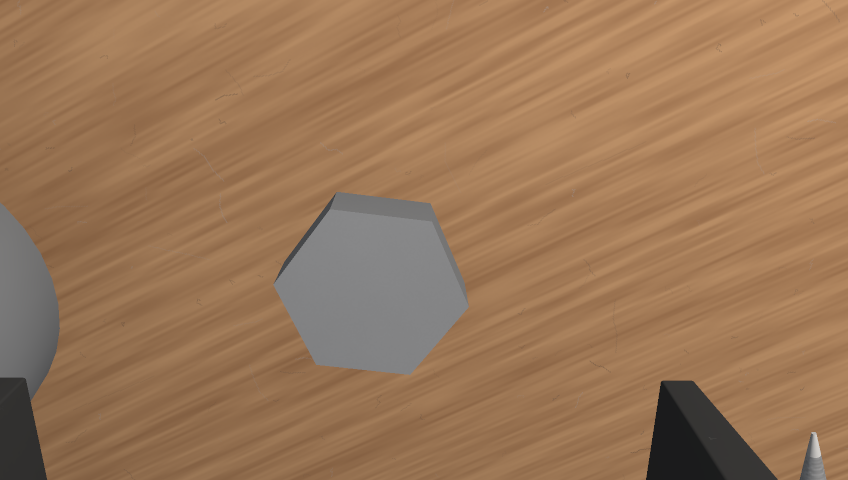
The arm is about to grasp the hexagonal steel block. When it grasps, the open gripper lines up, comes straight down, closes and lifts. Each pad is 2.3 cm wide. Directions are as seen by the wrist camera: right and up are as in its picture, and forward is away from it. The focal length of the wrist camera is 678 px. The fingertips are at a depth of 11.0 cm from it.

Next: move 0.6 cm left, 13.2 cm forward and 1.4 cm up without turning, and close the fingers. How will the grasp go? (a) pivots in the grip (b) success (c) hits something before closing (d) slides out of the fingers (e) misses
b

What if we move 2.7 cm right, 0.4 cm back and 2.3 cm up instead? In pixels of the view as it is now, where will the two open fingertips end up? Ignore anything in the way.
(196, 298) and (833, 302)
